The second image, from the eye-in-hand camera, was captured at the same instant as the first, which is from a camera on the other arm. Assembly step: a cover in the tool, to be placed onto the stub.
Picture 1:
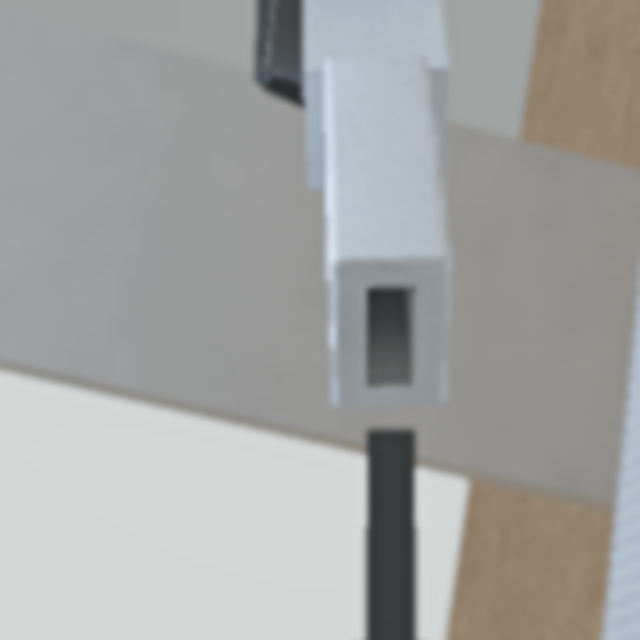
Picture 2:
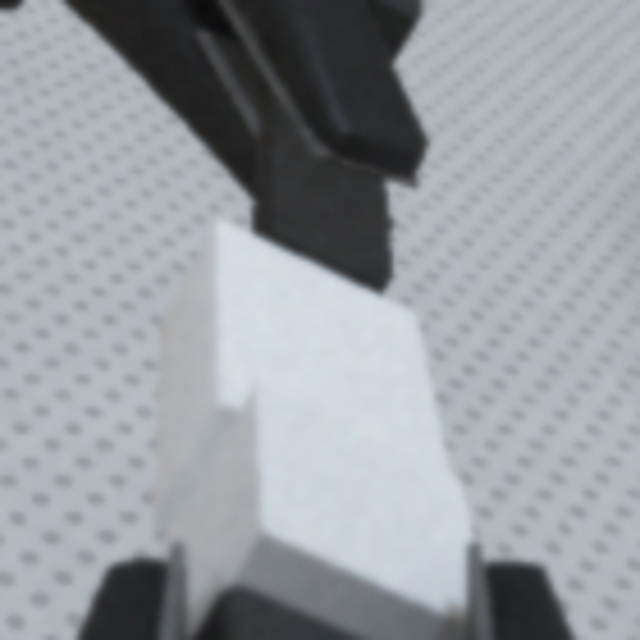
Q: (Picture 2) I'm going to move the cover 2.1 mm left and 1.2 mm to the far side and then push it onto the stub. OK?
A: No. That move goes the wrong way. Tilt the cover's tail end 3 degrees left, pivoting on its leading end. Move the cover 2.1 mm right and 1.2 mm to the far side. Then slide it straight on.
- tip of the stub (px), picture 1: x=391, y=467
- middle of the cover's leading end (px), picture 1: x=390, y=337
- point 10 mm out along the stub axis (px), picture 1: x=391, y=351
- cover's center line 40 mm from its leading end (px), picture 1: x=368, y=10
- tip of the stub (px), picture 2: x=321, y=268
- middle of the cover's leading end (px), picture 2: x=289, y=318
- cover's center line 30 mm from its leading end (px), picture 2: x=313, y=596
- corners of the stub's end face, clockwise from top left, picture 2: x=275, y=233, x=378, y=285, x=367, y=303, x=264, y=251
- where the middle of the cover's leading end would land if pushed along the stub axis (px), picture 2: x=291, y=252
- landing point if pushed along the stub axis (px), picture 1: x=390, y=444
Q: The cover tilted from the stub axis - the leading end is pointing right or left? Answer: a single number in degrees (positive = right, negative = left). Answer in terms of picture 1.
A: 3
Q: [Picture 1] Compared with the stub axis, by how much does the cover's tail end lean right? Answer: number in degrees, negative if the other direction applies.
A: -3
